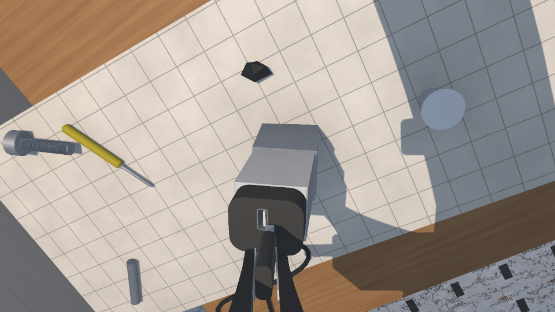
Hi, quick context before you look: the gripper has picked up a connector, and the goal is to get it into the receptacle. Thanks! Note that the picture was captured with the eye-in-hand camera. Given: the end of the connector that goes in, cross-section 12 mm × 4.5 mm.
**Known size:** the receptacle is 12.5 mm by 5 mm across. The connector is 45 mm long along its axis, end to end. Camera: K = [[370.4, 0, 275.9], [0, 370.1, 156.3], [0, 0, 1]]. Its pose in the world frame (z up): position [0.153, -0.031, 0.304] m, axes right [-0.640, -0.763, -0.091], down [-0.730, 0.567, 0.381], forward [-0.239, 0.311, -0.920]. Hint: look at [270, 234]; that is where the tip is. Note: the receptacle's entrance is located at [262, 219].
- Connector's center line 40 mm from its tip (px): [264, 276]
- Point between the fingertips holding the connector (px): [265, 251]
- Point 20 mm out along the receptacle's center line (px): [254, 240]
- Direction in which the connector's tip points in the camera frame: [0.06, -0.27, 0.96]
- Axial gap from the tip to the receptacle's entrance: 3 mm
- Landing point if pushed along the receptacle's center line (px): [271, 231]
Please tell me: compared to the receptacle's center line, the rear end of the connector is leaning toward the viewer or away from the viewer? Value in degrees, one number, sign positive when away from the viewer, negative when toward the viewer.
-8.3
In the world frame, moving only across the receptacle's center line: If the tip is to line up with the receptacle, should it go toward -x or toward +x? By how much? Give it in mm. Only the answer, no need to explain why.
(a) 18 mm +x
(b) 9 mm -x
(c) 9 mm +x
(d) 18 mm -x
c
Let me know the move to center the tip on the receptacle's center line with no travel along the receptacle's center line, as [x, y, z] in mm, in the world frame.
[8.9, -1.0, -0.4]
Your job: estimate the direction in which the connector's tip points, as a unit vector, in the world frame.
[-0.07, 0.10, -0.99]
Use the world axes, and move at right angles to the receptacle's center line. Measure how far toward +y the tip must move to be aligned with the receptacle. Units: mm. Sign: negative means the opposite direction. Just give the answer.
-1
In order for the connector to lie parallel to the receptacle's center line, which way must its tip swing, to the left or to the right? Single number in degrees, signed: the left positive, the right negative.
-4.1
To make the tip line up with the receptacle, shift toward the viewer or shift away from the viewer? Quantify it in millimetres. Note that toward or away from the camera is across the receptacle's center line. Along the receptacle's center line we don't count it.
Toward, 6 mm
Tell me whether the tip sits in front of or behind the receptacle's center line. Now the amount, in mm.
Behind, 6 mm
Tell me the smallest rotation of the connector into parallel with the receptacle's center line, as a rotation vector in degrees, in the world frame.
[-9, -1, 1]
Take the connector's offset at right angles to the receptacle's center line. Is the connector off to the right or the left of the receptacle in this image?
The right
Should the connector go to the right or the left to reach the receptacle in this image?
The left
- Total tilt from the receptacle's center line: 9.2 deg
